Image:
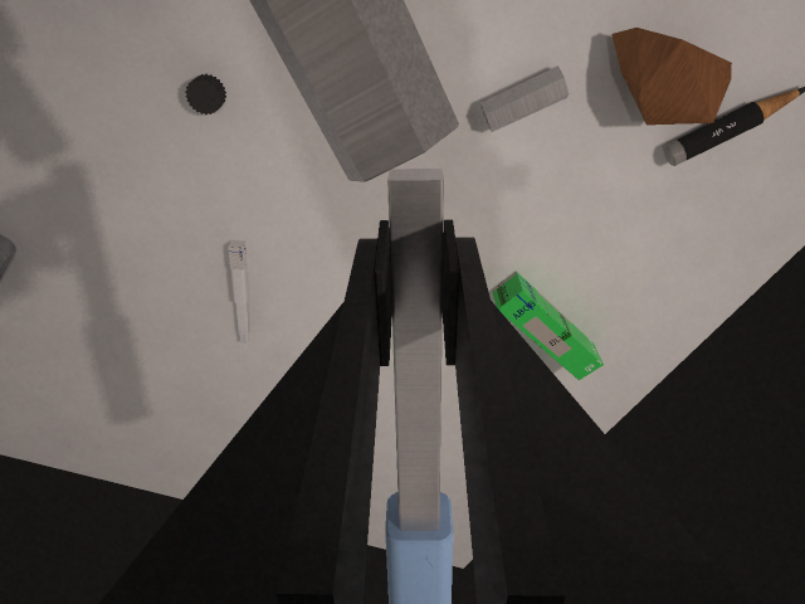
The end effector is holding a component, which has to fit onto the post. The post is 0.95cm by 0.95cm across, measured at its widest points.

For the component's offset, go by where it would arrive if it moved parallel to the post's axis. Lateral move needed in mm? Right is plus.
2.1 mm
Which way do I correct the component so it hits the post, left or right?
right
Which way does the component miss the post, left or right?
left
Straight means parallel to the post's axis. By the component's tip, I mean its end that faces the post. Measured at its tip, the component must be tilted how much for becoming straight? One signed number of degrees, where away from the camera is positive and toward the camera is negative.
+1.6°
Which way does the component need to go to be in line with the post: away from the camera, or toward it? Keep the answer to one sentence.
It needs to go away from the camera.
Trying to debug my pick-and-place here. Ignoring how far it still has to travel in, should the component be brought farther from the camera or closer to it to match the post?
Farther
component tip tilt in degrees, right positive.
26.1
